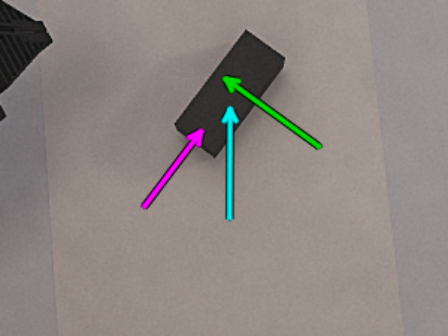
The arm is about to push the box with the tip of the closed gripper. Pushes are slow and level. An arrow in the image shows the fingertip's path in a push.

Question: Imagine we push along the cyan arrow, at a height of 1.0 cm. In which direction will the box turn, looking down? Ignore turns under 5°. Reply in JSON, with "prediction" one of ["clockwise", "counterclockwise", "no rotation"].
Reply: {"prediction": "clockwise"}
